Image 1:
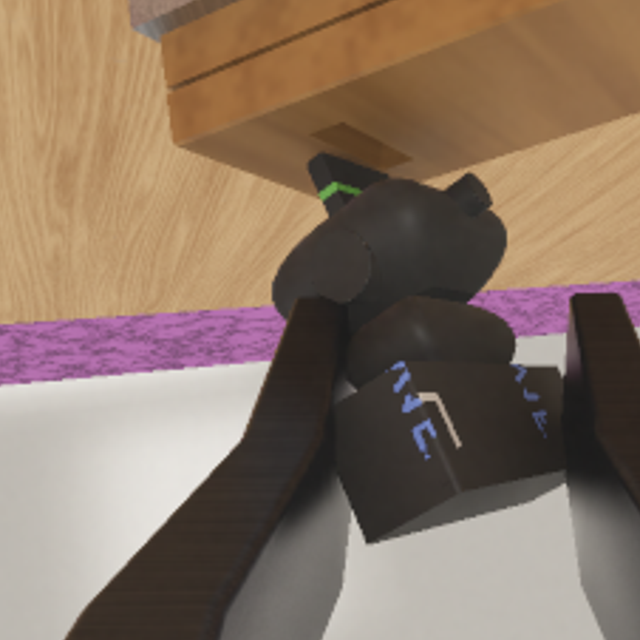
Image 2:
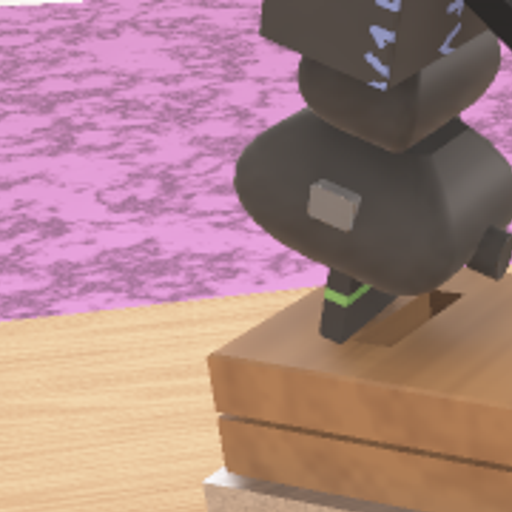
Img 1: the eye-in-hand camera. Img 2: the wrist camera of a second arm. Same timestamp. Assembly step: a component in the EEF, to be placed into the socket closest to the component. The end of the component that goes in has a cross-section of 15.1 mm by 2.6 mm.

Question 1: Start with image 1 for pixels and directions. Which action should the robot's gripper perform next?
Tilt the component's tail end 15° left and 9° farther from the camera, pivoting on its leading end. Twist it 4° clockwise, as seen from its tail end. Shift the component 2.3 mm right and 4.9 mm closer to the camera. Then slide it straight in.

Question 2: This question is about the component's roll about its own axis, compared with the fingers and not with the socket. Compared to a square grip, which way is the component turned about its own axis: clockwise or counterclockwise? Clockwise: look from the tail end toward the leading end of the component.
counterclockwise
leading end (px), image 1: (349, 168)
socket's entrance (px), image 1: (364, 147)
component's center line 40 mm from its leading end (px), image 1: (482, 456)
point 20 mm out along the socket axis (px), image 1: (389, 308)
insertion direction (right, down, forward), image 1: [-0.16, -0.97, 0.16]
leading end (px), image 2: (360, 315)
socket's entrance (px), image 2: (410, 316)
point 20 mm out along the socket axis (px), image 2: (394, 120)
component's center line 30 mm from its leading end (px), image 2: (410, 27)
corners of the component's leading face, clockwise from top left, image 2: (320, 335), (378, 288), (398, 297), (341, 345)
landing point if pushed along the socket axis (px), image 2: (361, 321)
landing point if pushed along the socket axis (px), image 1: (348, 164)

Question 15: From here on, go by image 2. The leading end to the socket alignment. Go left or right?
right

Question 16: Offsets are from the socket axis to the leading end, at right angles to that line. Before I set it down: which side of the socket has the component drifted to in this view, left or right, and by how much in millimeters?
Left, 5.4 millimeters
